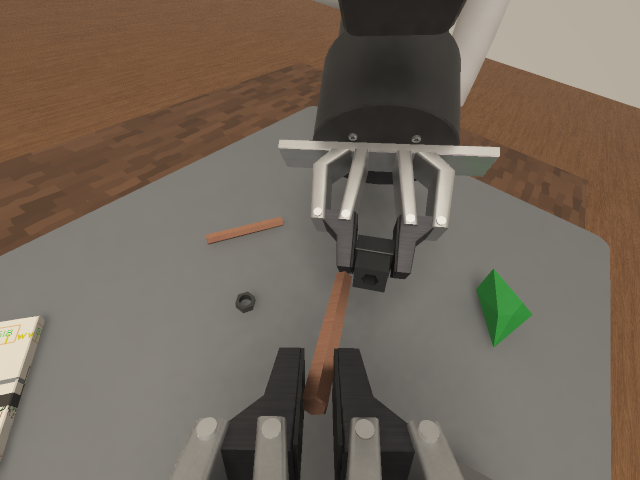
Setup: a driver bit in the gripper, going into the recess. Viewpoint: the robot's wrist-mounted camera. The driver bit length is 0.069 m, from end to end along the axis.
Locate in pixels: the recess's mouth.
[369, 280]
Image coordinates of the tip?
[343, 278]
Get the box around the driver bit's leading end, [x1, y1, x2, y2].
[336, 271, 350, 284]
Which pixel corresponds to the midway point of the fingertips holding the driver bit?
[318, 371]
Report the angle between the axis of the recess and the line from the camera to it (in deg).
49°
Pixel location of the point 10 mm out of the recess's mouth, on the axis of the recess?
[367, 295]
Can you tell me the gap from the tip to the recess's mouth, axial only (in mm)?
6 mm
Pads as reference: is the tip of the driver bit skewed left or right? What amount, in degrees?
Right, 11°
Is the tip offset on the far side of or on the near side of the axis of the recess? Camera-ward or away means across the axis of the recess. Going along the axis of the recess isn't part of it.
Near side
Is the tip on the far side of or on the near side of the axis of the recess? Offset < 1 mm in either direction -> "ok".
Near side
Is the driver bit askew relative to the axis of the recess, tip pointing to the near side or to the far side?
Far side
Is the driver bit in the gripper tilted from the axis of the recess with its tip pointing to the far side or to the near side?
Far side
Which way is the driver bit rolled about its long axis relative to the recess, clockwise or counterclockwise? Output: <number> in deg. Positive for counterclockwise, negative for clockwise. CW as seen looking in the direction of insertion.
24
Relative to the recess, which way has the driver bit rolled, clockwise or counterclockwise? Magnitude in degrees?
Counterclockwise, 24°
